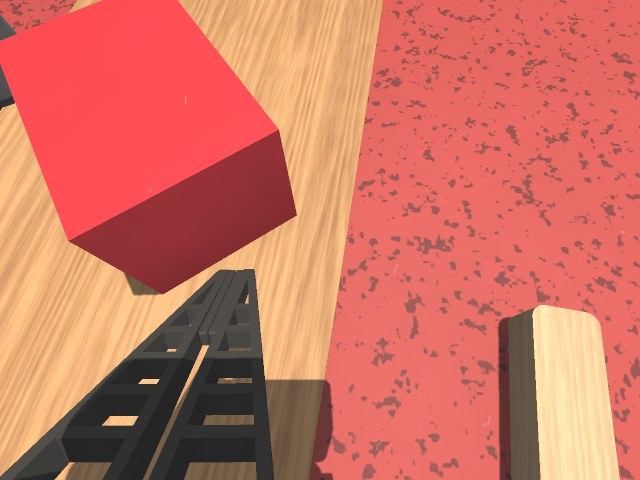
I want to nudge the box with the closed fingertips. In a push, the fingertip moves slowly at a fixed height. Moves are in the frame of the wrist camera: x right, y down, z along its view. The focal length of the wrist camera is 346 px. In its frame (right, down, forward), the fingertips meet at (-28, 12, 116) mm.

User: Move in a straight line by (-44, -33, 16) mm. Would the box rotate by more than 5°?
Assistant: Yes

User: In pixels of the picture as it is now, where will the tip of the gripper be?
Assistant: (131, 184)

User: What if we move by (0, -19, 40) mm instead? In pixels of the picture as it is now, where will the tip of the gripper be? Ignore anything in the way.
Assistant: (258, 224)
